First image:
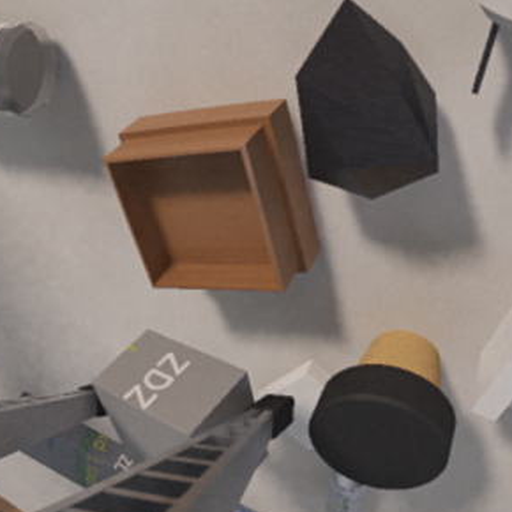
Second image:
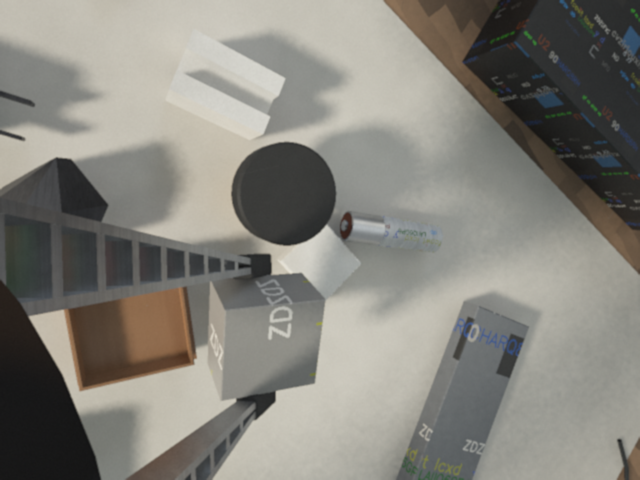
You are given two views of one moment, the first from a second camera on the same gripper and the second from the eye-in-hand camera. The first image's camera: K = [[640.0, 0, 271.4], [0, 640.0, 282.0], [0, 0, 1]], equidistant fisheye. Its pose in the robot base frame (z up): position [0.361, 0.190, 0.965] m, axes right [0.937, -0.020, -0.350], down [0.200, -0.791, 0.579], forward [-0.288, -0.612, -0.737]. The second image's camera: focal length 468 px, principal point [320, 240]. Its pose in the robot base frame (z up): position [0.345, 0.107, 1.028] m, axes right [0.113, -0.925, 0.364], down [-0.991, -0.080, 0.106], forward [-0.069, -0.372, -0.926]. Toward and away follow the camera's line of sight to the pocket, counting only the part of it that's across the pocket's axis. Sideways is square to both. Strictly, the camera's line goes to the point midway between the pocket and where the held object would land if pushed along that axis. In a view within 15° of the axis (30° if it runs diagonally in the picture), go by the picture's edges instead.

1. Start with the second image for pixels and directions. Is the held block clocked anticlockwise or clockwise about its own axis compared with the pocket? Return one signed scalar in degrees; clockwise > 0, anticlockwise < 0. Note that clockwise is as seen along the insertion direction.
7
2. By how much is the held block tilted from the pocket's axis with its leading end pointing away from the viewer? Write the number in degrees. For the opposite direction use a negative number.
-15
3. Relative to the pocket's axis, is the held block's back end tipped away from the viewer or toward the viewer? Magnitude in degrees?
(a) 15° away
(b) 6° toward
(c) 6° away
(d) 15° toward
a
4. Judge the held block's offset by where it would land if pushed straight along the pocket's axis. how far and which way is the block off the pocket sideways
41.4 mm right
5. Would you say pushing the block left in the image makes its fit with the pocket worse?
No
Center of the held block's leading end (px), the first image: [209, 392]
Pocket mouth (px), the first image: [192, 225]
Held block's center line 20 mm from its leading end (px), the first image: [161, 443]
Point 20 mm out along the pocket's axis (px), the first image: [153, 270]
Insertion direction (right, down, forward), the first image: [0.35, -0.58, 0.74]
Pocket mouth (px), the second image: [130, 326]
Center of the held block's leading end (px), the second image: [254, 317]
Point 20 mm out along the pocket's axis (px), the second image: [130, 342]
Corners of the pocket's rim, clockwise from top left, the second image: [63, 285], [177, 266], [191, 362], [82, 387]
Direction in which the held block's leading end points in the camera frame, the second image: [-0.40, -0.35, 0.85]
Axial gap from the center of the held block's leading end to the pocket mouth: 15.9 mm
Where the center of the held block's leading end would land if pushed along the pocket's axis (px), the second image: [245, 306]
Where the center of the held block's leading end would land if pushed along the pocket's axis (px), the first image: [232, 354]
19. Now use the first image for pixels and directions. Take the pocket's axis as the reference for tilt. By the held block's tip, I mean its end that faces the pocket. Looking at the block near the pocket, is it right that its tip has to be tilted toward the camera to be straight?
No
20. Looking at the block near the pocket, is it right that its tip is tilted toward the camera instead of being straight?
Yes
